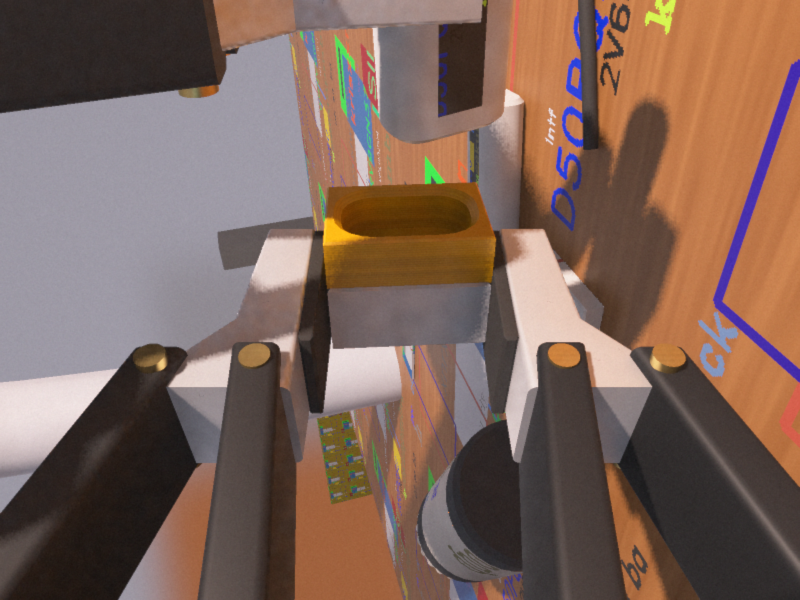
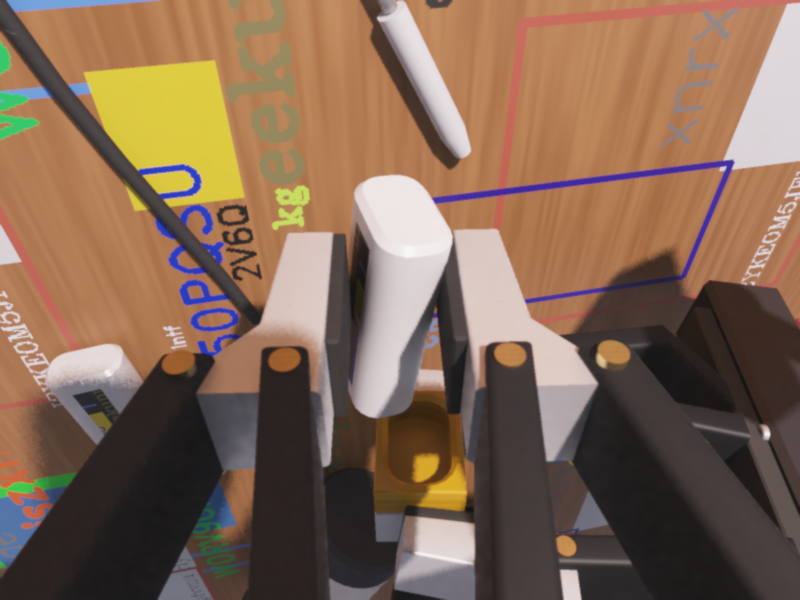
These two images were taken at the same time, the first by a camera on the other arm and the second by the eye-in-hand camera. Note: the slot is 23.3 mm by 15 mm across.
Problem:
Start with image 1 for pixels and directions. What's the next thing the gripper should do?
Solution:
Tilt the gripped cartridge's back end 8 deg away from the camera, pivoting on its leading end. Turn it 20 deg clockwise, as seen from its back end. Move the gripped cartridge 6.1 mm left and 11.2 mm towards the camera. Then guide it straight in.
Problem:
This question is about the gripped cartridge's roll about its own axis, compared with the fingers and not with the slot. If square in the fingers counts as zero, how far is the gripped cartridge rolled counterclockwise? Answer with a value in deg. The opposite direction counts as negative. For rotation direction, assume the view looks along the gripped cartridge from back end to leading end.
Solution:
18
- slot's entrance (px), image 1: [405, 209]
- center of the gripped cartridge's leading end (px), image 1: [441, 120]
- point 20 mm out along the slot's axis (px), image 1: [405, 99]
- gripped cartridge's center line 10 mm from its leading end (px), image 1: [442, 66]
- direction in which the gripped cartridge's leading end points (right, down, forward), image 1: [0.04, 0.70, 0.71]
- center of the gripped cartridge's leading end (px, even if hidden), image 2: [374, 379]
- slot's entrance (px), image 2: [419, 436]
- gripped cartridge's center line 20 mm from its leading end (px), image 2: [383, 321]
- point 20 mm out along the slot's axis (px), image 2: [421, 382]
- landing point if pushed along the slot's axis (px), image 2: [375, 412]
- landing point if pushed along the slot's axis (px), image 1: [439, 181]
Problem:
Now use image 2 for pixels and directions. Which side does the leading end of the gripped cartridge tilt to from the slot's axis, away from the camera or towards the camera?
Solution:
away
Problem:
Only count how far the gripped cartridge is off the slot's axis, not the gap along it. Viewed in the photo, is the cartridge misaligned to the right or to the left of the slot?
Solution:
Left
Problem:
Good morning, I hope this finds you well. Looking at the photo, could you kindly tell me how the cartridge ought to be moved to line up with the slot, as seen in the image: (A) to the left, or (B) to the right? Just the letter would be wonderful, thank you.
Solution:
B
